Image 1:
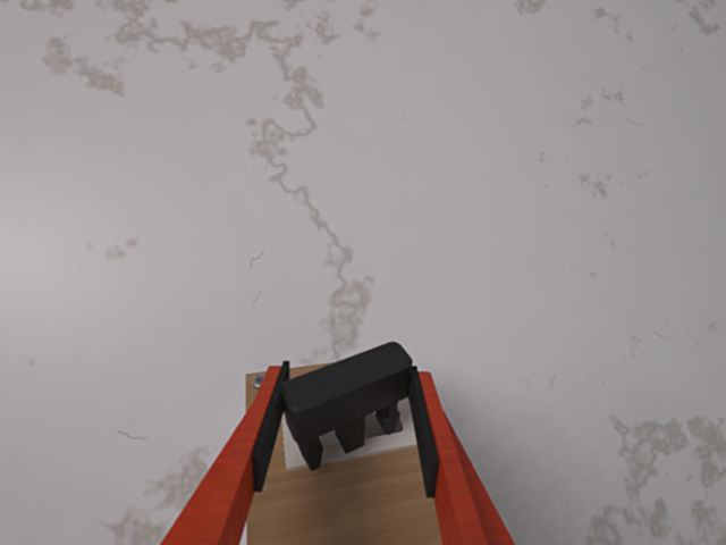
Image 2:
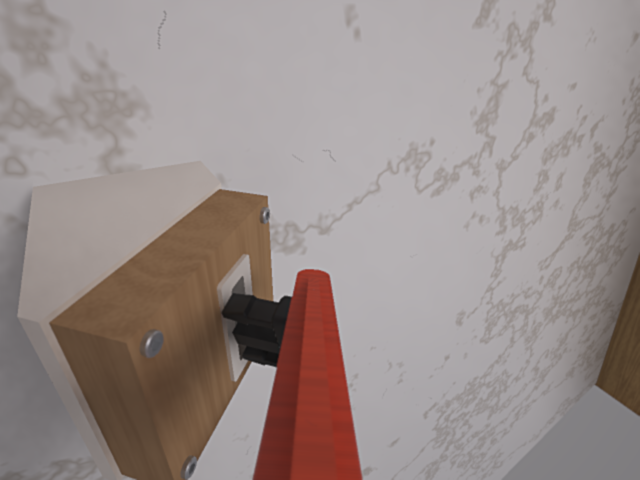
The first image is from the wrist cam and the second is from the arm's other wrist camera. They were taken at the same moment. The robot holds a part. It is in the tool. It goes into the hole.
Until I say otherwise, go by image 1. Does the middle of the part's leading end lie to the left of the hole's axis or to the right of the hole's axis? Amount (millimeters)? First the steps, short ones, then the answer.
Leading end at x=349, y=440, hole at x=351, y=428
Gap along the axis ≈ 1.7 mm
Pushed straight in, it lands at x=349, y=443
Its miss has a component of 1.2 px to the left
Scale that way ≈ 3.07 px/mm
Offset = 1.2 / 3.07 = 0.4 mm
Answer: 0.4 mm left

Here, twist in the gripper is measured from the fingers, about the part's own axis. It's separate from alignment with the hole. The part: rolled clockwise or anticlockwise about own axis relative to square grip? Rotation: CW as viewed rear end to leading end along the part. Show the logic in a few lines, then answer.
Across its leading end, its midline runs from x=306, y=460 to x=389, y=422
Square in the fingers, that would run from x=303, y=439 to x=396, y=441
So it's rolled about 28° anticlockwise
Answer: Anticlockwise

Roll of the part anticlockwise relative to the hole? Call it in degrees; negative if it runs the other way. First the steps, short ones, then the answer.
Across its leading end, its midline runs from x=306, y=460 to x=389, y=422
Matched to the hole, that would run from x=303, y=449 to x=394, y=431
So it's rolled about 14° anticlockwise
Answer: +14

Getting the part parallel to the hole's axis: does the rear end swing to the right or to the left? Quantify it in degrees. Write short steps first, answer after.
Leading end at x=349, y=440
30 mm back along its center line: x=348, y=378
If it were straight, that would be at x=352, y=374
The difference has a component of 3.7 px to the left
At about 3.6 px/mm, that's 3.7 / 3.6 = 1.0 mm
Its rear end leans asin(1.0 / 30) = 2° that way, so its leading end points to the right
Answer: 2° right

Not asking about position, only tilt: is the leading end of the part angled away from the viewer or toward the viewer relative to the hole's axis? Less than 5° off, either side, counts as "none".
none

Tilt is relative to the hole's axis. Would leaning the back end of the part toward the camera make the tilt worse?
Yes

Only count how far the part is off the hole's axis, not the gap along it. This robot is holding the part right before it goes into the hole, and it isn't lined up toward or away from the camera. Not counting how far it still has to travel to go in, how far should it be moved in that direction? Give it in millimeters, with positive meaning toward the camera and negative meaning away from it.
-5.8 mm

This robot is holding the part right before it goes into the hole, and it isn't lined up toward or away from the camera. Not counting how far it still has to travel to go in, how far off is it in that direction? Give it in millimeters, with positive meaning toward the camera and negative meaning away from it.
+5.8 mm
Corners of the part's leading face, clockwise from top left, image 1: x=301, y=449, x=383, y=412, x=396, y=431, x=310, y=471
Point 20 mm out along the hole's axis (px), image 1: x=353, y=387
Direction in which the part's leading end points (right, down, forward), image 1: [-0.01, 0.80, 0.59]
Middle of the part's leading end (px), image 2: x=238, y=328
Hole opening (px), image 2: x=241, y=320
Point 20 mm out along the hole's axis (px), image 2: x=295, y=332
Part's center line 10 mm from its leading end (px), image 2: x=265, y=334
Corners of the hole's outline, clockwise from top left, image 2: x=243, y=274, x=250, y=344, x=240, y=362, x=230, y=290
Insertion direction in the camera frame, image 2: [-0.96, -0.16, 0.22]
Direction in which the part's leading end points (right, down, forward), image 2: [-0.95, -0.14, 0.27]
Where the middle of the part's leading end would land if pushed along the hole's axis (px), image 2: x=234, y=327

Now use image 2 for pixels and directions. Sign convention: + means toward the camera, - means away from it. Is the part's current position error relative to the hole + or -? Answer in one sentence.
The error is +.

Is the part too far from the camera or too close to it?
Too close to the camera, by 5.1 mm.

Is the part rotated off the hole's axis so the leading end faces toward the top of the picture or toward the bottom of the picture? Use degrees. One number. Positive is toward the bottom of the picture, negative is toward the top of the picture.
0
